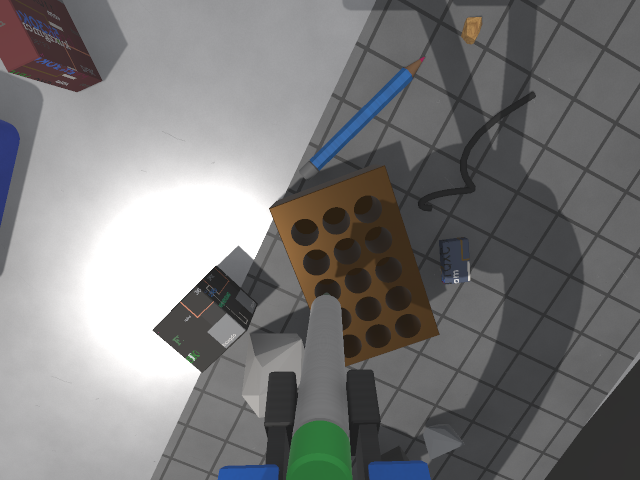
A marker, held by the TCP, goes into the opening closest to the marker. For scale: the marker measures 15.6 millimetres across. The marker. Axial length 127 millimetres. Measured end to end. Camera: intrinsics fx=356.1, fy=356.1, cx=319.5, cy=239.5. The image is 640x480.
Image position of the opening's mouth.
(327, 291)
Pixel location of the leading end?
(326, 293)
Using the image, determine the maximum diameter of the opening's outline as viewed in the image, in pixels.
27 px
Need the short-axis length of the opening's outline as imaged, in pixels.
25 px
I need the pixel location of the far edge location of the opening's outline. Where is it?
(328, 303)
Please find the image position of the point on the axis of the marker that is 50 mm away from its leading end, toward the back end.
(325, 332)
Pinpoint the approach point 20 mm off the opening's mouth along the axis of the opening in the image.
(328, 303)
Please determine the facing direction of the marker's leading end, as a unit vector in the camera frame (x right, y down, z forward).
[0.03, -0.20, 0.98]
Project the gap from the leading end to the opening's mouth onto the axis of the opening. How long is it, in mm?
15.5 mm
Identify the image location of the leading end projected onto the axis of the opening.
(328, 300)
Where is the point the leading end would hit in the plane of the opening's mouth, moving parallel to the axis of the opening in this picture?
(325, 284)
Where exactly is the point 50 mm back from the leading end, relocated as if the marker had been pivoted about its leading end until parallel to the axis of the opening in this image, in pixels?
(330, 334)
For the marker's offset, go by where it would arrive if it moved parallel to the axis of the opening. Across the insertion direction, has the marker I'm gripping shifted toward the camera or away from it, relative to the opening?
It has shifted toward the camera.
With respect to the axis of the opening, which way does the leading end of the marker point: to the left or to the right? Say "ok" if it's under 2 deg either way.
Right
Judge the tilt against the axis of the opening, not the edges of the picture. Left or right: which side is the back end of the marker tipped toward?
Left
